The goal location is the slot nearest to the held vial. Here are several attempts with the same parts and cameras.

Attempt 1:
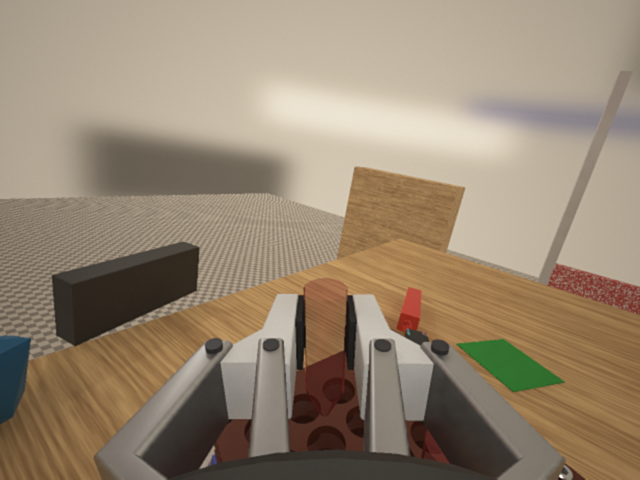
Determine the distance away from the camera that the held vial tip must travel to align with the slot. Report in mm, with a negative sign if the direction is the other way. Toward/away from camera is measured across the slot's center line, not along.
-5.3
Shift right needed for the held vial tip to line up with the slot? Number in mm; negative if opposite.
0.9

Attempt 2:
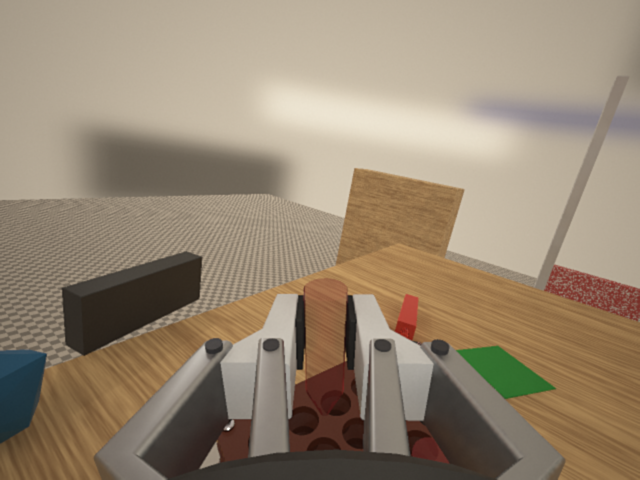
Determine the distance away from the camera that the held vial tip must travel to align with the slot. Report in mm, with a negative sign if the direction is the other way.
-0.3
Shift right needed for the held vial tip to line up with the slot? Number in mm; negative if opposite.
0.0

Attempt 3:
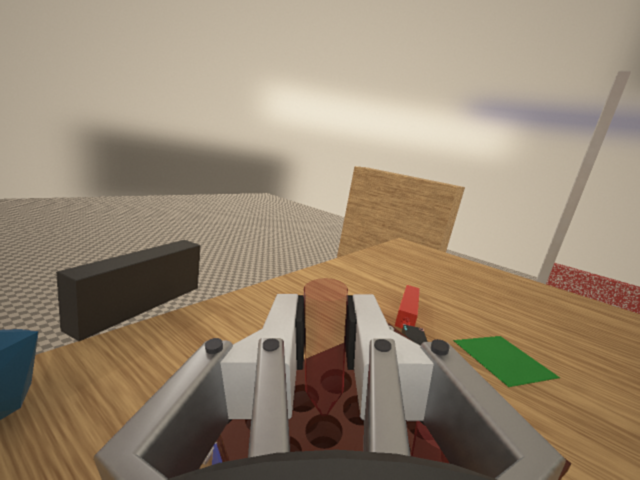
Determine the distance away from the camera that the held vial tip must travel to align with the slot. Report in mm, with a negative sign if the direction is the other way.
0.0
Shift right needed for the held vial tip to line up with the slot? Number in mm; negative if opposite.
0.0

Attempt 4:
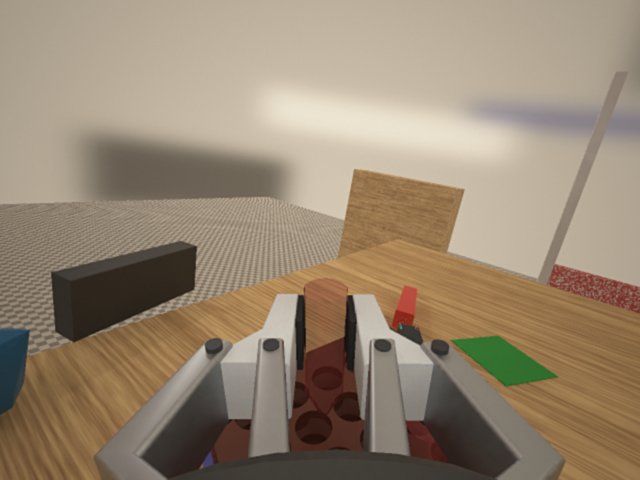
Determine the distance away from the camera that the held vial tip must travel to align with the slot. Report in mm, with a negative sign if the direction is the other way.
0.1
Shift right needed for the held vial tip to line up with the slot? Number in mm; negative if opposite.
-4.4

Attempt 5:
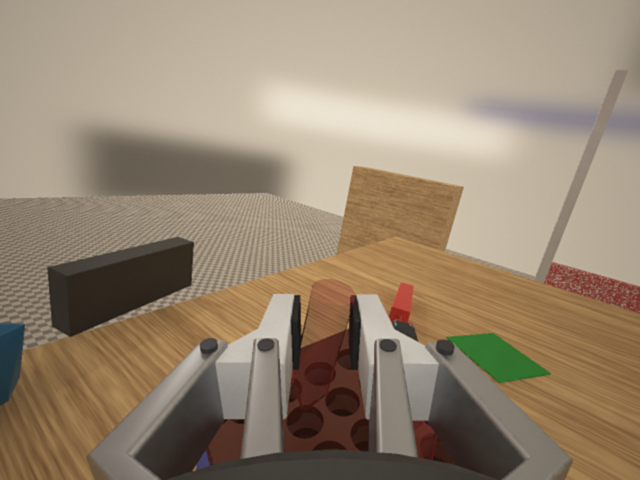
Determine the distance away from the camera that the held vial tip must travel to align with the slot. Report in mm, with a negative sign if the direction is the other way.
0.1
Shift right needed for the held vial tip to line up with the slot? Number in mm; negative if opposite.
0.1

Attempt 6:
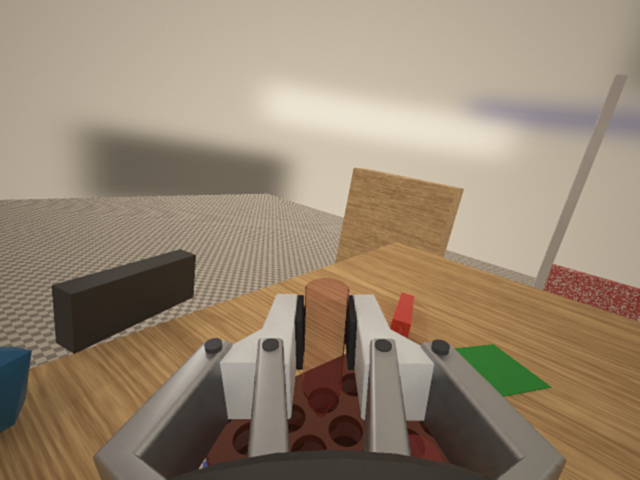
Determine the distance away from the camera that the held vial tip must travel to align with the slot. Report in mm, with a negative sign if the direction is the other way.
-0.4
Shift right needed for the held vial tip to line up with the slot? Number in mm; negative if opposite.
-4.7

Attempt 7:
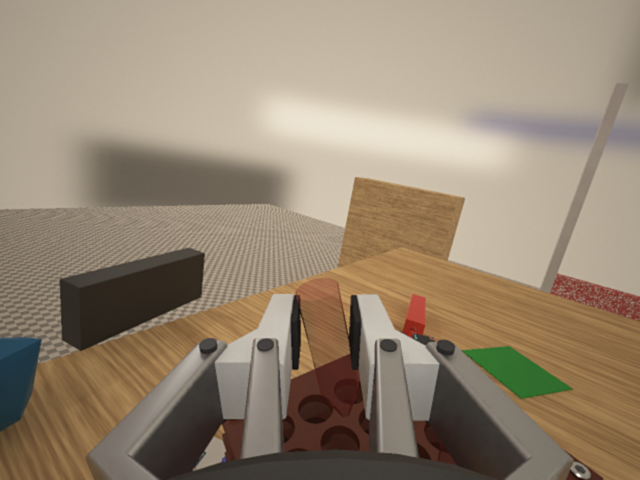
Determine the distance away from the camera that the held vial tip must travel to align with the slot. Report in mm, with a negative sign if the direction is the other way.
-4.7
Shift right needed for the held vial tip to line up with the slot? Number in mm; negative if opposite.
-1.6

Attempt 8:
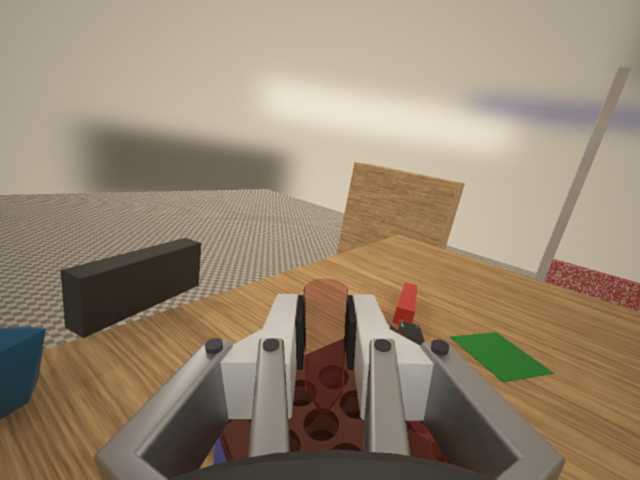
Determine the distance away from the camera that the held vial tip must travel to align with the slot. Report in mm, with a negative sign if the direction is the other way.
4.6
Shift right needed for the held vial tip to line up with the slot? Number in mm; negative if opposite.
-1.2
